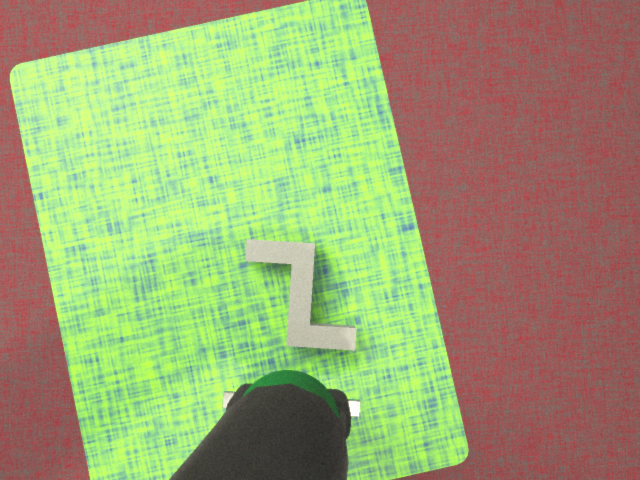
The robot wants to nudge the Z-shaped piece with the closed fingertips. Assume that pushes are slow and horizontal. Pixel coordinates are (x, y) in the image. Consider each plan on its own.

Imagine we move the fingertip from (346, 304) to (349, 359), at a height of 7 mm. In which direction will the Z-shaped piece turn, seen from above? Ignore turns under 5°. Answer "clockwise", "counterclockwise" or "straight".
clockwise

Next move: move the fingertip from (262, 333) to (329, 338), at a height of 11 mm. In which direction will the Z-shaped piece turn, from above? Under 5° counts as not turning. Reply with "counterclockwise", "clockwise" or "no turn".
counterclockwise

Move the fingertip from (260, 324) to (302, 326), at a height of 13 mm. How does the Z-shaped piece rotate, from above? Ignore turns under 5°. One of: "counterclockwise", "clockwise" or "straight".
counterclockwise

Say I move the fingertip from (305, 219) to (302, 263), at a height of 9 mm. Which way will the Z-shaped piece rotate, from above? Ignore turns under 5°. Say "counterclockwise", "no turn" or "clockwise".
no turn

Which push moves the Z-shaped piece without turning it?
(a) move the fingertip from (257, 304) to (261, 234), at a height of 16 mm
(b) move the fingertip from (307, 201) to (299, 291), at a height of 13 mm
(b)

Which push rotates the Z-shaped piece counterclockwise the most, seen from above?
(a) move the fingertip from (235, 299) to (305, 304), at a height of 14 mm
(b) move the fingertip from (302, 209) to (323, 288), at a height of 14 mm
(a)

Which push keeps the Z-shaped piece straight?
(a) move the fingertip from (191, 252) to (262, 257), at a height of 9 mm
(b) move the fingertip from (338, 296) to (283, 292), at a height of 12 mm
(b)

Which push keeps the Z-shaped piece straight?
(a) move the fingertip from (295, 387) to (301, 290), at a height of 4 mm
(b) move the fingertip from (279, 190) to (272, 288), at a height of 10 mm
(a)

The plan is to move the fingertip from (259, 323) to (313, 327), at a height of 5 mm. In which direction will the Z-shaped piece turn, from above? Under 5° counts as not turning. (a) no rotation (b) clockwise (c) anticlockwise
c

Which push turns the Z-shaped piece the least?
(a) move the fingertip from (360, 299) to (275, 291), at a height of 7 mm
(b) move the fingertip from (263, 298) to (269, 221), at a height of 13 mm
(a)
